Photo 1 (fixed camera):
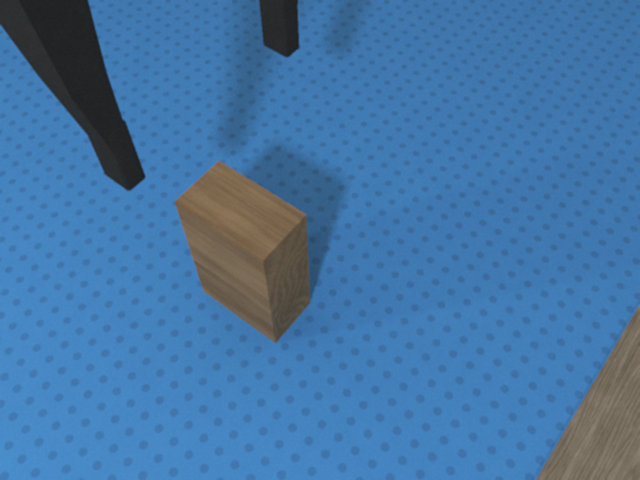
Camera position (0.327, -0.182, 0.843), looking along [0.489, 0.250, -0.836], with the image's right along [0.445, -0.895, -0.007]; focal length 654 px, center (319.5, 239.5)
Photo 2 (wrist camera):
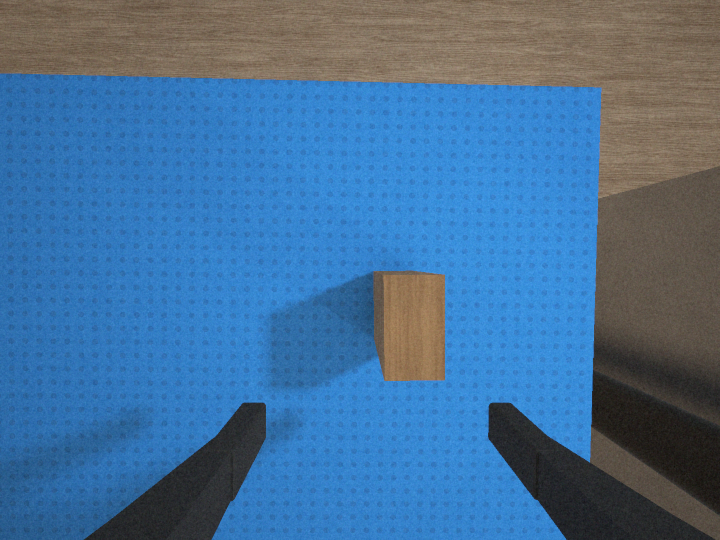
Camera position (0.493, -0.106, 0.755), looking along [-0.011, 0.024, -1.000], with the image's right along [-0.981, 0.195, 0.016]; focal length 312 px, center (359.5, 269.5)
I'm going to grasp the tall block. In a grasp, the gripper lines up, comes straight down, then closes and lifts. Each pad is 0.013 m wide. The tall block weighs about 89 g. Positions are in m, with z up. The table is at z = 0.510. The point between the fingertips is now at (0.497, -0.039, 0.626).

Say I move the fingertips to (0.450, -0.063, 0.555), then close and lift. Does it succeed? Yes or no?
Yes
